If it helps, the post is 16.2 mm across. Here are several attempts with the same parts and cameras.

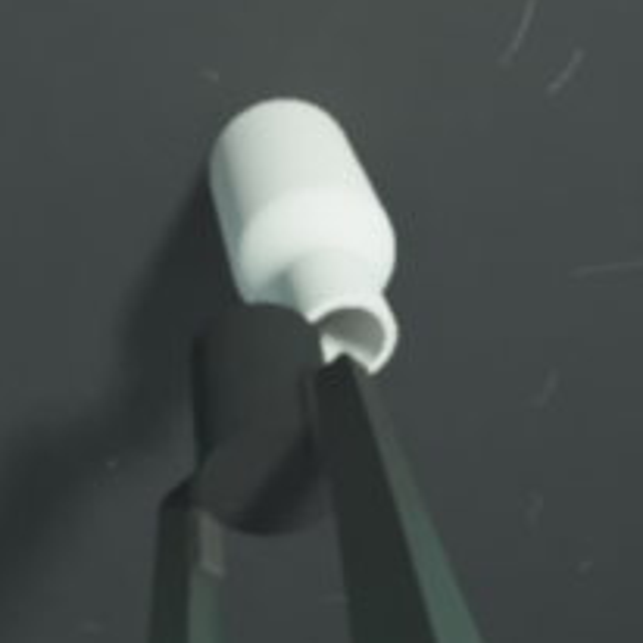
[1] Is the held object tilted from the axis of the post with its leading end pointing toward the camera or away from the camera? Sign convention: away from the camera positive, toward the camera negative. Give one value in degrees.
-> -3
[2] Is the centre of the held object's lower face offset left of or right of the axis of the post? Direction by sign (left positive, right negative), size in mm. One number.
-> 14
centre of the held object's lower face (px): (256, 355)
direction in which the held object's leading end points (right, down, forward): [-0.07, -0.63, 0.77]

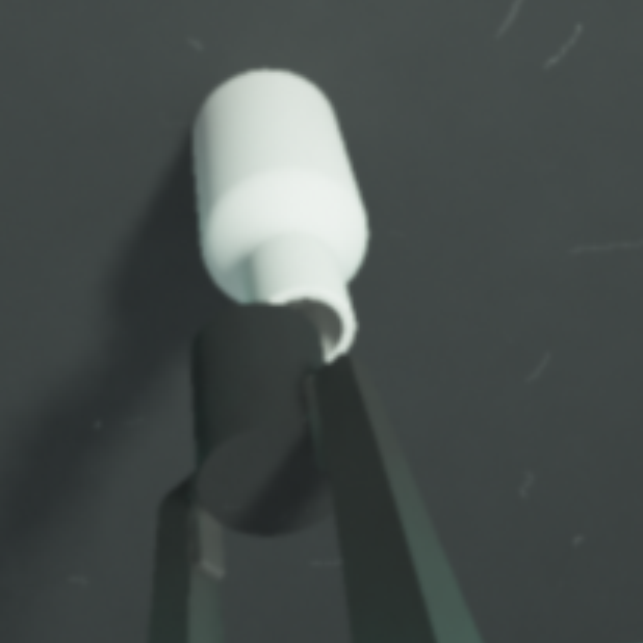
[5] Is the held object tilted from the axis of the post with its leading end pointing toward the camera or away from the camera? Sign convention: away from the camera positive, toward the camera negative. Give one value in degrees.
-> 0
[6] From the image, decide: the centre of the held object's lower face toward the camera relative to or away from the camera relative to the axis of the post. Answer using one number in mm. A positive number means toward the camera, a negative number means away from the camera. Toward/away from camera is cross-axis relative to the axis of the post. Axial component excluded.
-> -2
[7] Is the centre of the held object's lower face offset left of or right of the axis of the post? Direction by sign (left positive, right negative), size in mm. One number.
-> 7
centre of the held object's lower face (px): (256, 355)
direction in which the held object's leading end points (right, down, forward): [-0.07, -0.63, 0.77]

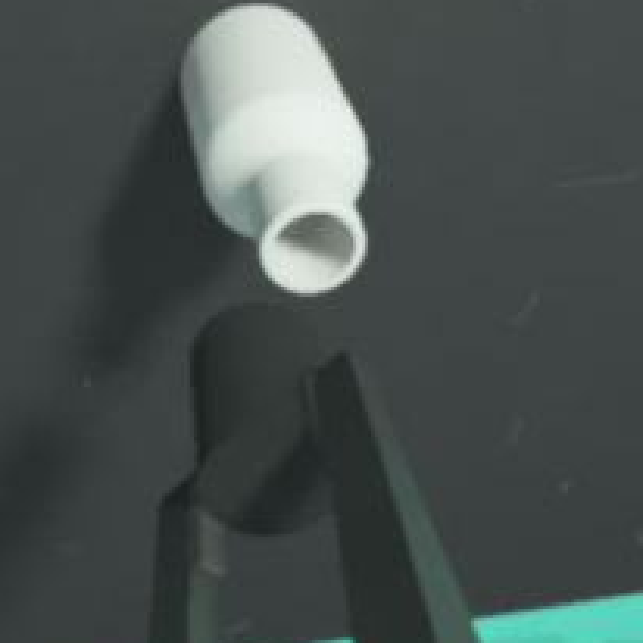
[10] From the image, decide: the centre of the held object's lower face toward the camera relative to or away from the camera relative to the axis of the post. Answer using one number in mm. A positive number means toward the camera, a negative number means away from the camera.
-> -11
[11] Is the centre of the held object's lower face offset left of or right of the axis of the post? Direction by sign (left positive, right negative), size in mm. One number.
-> 13
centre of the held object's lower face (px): (256, 355)
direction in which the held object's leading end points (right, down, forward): [-0.07, -0.63, 0.77]
